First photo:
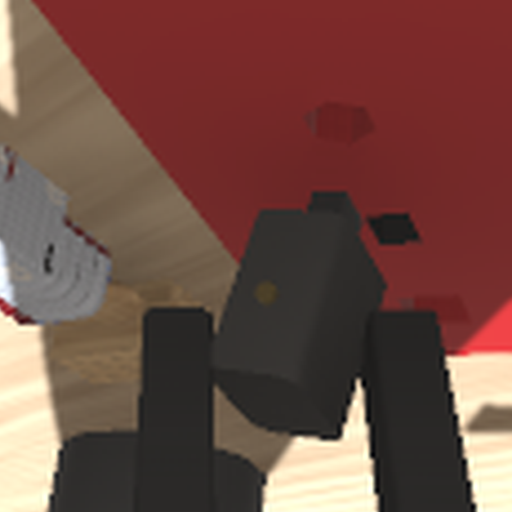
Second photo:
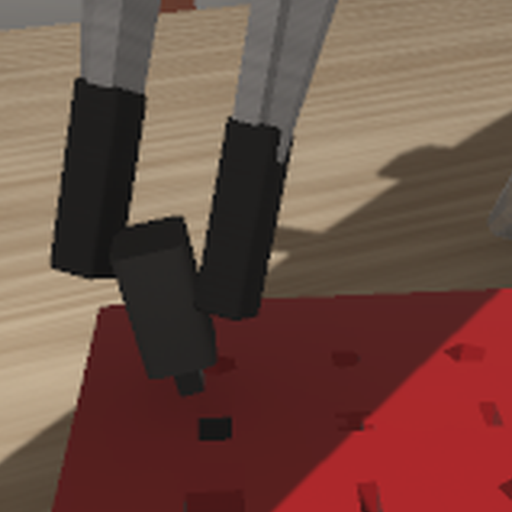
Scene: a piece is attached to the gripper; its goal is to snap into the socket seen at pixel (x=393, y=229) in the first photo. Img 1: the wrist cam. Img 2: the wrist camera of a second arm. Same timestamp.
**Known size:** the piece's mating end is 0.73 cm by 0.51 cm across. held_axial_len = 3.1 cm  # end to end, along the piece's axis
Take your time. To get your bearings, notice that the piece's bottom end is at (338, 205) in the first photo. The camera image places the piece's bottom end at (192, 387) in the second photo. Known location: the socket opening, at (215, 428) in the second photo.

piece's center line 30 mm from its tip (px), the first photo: (274, 401)
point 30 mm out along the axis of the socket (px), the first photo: (375, 422)
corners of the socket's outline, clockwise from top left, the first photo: (366, 216), (407, 213), (420, 241), (381, 244)
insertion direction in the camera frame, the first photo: [0.15, -0.91, 0.38]
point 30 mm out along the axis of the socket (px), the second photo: (200, 278)
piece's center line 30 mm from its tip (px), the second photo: (149, 240)
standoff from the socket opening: 2.7 mm
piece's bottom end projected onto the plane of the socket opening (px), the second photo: (193, 399)
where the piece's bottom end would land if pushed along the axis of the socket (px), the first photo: (340, 188)
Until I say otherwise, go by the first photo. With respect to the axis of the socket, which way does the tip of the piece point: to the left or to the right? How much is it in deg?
right, 10°
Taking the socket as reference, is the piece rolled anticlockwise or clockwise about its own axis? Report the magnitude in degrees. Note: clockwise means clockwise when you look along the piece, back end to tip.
Can't tell exactly from this view: probably between 5° clockwise and 29° anticlockwise. I'd look again from closer, or from another side.
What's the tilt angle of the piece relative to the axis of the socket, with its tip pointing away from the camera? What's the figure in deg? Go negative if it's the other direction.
-1
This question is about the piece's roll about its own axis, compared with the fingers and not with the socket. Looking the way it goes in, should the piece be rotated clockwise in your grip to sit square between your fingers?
Yes
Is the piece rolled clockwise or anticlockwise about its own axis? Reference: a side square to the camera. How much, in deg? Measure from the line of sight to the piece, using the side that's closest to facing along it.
Can't tell exactly from this view: probably between 21° anticlockwise and 60° anticlockwise. I'd look again from closer, or from another side.
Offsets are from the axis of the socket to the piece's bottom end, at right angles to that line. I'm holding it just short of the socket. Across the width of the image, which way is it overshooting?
To the left.
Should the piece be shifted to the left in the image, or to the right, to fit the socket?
It should be shifted to the right.
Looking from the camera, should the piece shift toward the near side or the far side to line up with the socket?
Far side
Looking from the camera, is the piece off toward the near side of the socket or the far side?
Near side
